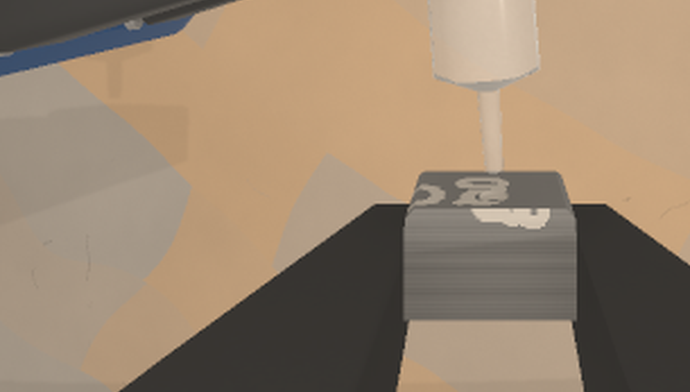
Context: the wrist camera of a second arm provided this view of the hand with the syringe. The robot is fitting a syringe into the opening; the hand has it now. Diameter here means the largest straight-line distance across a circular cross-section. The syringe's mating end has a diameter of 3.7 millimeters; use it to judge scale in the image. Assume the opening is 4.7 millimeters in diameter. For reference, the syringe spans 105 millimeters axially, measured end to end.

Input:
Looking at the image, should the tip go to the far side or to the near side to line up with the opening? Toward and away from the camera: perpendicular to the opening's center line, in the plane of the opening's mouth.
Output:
Near side
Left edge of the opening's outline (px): [479, 196]
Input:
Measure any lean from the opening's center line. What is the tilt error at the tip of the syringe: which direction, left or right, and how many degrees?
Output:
Right, 4°
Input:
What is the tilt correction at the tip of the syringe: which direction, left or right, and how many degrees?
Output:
Left, 4°
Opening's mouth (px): [493, 196]
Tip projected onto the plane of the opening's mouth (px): [494, 192]
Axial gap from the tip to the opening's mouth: 0.4 cm
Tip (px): [494, 170]
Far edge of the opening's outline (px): [493, 190]
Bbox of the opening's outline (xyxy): [479, 191, 508, 201]
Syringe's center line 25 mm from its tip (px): [482, 17]
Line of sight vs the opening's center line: 70°
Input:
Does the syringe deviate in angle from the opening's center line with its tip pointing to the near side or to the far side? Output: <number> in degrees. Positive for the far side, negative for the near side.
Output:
0
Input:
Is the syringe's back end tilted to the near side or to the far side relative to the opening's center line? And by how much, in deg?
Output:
0°
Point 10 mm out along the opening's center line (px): [493, 133]
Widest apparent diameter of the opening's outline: 29 px
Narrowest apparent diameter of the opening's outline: 11 px
